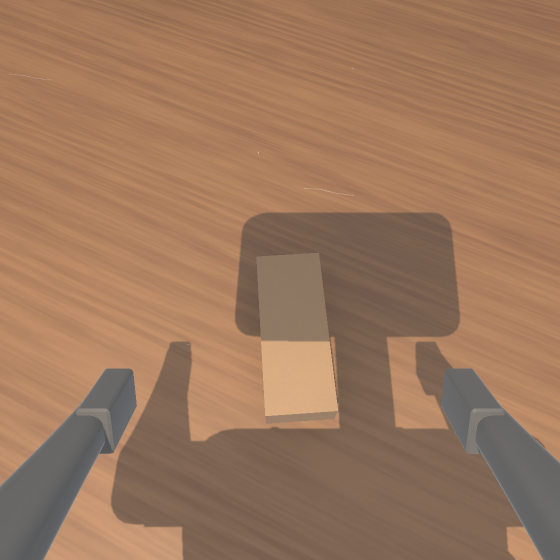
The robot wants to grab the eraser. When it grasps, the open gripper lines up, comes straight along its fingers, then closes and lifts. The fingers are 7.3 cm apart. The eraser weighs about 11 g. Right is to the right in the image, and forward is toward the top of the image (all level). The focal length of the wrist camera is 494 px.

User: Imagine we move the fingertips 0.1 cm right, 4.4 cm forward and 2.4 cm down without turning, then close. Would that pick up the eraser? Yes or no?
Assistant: No
